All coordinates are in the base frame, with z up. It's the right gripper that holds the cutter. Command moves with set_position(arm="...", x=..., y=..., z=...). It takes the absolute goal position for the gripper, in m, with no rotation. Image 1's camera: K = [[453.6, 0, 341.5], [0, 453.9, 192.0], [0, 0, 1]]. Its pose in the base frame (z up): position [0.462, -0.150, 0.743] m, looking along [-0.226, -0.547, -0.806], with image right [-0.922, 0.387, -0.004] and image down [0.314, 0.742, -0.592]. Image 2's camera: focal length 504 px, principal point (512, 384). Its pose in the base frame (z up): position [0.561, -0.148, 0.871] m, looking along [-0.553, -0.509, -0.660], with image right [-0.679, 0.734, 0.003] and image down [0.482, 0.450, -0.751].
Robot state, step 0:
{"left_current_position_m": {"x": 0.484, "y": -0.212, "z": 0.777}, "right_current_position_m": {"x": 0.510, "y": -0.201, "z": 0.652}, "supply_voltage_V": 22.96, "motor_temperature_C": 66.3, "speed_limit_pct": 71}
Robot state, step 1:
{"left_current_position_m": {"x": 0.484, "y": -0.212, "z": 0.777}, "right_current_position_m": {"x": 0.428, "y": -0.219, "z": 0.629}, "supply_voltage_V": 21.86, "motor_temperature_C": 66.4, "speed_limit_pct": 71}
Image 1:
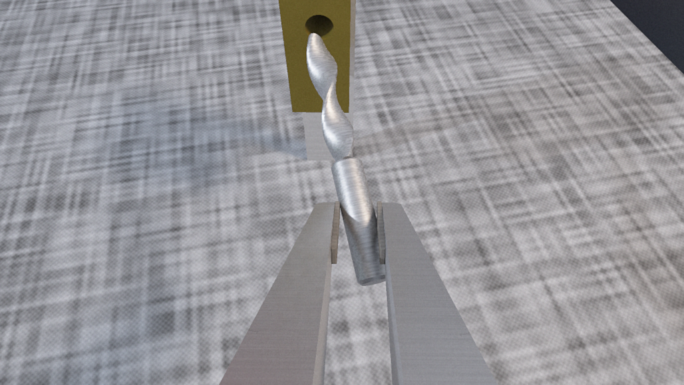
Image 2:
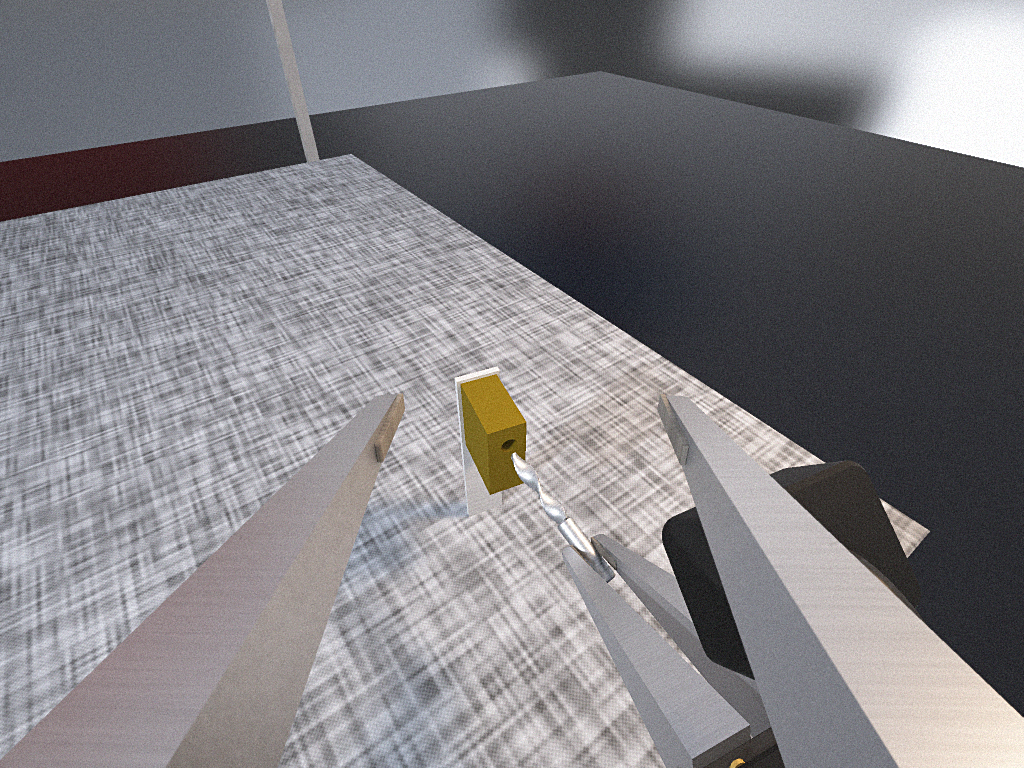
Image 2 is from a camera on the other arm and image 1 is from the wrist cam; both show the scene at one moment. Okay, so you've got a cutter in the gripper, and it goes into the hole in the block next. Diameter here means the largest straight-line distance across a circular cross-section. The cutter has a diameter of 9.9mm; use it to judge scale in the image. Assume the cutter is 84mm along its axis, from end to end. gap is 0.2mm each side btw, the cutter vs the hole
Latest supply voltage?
21.86 V

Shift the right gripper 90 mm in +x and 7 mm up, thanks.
set_position(arm="right", x=0.518, y=-0.219, z=0.636)
